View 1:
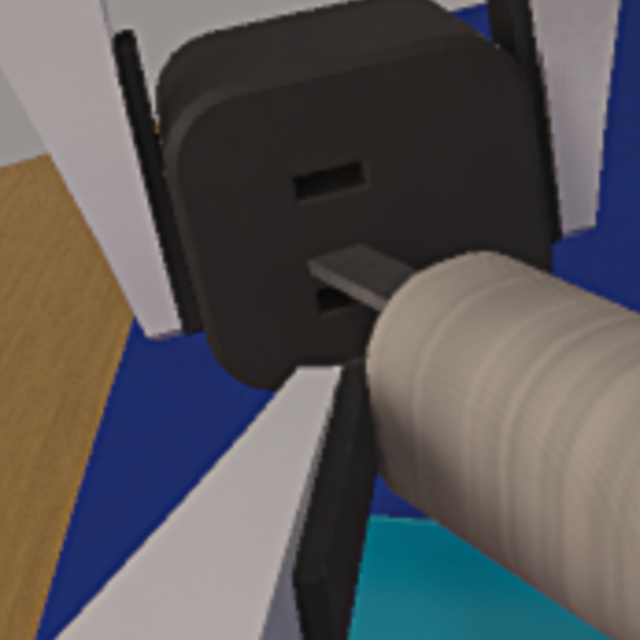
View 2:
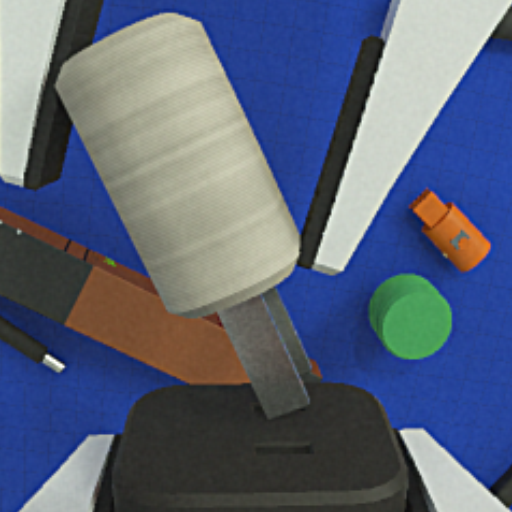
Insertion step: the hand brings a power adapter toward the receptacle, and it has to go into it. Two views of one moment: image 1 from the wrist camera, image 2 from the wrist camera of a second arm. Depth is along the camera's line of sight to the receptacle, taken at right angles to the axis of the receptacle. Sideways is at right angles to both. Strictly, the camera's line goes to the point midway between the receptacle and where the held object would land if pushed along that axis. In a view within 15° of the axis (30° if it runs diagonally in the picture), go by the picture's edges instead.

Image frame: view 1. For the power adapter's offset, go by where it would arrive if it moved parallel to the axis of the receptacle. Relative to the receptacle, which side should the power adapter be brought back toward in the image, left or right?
Right
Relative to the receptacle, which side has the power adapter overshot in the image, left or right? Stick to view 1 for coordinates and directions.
Left
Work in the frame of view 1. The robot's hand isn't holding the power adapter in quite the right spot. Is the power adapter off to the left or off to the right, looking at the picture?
It's off to the left.
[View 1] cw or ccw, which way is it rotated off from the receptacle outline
cw
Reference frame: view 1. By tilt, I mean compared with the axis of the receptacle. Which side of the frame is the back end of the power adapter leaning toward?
Right
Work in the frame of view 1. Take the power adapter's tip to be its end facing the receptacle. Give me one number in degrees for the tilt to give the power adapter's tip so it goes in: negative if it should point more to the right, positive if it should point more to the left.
-21.9°
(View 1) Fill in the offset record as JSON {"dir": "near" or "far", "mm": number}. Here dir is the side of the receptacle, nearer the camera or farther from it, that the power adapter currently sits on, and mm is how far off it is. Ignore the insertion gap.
{"dir": "far", "mm": 6.6}
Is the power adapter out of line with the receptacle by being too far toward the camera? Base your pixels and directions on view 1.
No
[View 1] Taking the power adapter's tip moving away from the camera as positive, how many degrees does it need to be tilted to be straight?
9.8°
